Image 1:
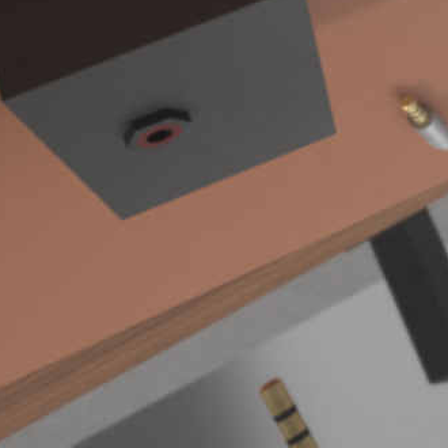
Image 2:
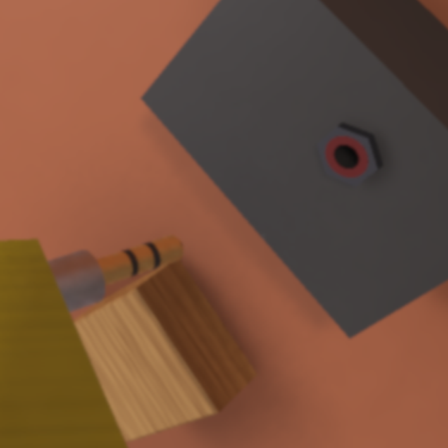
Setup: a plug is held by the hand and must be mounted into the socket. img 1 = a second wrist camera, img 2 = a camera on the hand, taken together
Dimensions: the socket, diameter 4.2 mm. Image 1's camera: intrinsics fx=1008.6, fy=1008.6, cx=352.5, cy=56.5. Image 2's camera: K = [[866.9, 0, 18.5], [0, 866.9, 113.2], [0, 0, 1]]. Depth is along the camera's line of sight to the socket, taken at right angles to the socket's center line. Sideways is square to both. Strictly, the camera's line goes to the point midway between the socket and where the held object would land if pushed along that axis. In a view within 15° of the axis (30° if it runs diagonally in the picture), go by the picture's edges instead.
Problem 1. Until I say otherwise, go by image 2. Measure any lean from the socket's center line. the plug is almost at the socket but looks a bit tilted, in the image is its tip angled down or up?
its tip is angled down.

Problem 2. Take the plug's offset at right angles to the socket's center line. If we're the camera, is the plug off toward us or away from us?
away from us

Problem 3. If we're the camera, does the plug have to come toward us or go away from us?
toward us

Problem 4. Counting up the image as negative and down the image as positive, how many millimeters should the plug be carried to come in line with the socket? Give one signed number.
+4 mm

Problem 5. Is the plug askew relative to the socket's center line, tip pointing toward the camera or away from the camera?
Toward

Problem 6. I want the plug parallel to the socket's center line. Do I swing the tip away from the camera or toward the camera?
Away

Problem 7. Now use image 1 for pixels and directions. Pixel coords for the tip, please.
(268,382)

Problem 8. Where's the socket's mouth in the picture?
(159,135)

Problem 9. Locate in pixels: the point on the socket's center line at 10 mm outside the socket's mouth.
(180,195)

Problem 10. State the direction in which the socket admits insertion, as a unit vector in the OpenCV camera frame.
[-0.38, -0.83, 0.40]

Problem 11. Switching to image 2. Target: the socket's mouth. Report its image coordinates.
(346,156)

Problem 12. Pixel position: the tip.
(178,246)

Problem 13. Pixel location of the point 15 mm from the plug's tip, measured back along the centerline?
(83,278)

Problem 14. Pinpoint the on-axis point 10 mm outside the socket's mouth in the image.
(315,180)

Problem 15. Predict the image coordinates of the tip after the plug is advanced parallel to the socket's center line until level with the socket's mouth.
(317,144)

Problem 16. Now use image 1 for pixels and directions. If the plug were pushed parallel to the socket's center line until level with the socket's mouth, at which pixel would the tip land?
(181,139)
